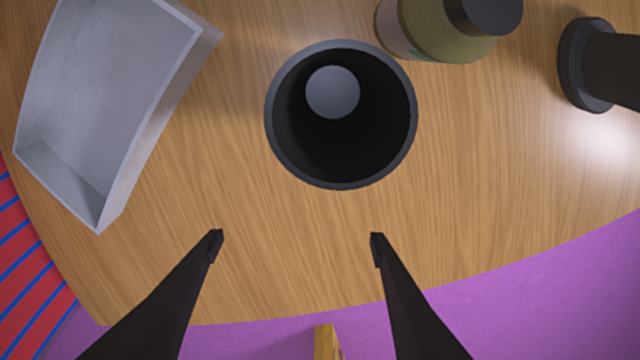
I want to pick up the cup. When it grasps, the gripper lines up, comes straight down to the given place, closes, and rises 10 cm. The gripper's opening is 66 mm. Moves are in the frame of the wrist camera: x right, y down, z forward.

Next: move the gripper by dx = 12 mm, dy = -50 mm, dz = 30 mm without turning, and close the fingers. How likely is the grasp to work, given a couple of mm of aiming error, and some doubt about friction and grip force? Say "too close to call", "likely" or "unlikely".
unlikely
